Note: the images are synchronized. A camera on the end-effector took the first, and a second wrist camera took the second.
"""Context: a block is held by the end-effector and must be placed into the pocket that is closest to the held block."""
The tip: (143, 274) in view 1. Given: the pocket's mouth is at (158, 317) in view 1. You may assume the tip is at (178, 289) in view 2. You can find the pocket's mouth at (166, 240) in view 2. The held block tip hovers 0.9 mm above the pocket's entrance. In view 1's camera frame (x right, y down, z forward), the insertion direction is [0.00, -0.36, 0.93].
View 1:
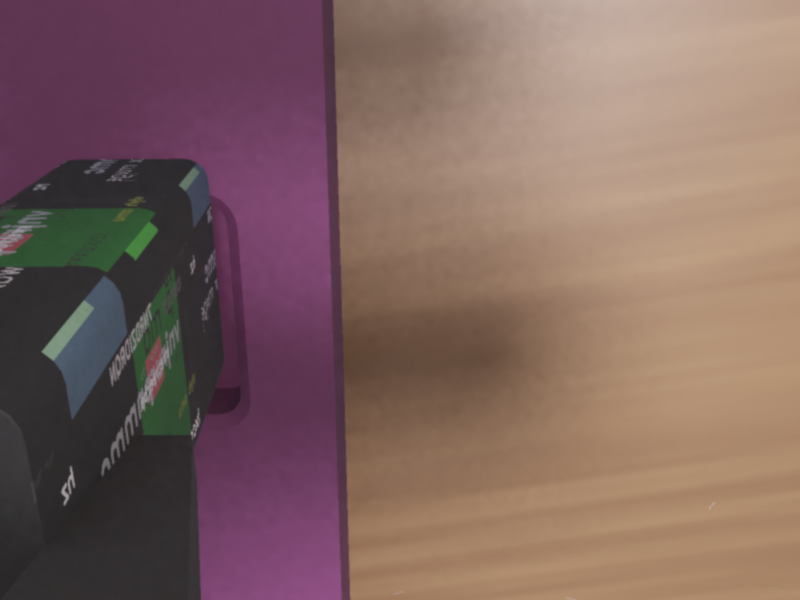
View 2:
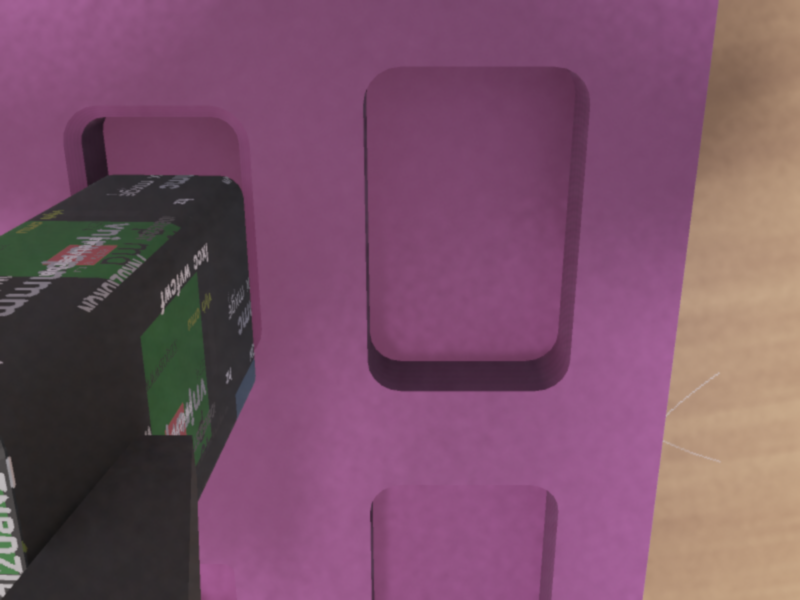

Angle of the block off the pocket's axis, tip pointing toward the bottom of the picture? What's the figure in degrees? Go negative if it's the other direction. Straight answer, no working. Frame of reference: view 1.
-1

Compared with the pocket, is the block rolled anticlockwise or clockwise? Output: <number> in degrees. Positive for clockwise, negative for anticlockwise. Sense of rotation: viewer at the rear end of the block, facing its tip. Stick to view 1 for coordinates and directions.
0

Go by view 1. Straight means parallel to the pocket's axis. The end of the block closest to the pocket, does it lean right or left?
It leans left.

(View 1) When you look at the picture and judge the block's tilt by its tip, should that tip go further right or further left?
The tip should go further right.

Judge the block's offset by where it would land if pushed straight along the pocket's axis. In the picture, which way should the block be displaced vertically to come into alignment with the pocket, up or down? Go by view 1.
Down

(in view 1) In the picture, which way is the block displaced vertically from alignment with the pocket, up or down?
Up

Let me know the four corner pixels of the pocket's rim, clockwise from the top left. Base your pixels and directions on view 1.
(67, 204), (222, 204), (240, 420), (99, 420)

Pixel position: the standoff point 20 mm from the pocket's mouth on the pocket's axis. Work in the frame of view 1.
(119, 371)

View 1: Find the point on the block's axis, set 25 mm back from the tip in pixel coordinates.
(96, 340)

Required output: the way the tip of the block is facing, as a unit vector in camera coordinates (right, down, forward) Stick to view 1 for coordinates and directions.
[-0.04, -0.38, 0.93]

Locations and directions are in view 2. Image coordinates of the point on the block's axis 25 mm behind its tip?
(122, 352)

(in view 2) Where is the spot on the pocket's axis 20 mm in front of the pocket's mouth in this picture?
(127, 284)

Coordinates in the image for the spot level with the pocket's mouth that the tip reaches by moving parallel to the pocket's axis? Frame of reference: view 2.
(179, 287)

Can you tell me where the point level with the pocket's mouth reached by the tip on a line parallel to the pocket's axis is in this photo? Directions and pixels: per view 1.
(144, 272)
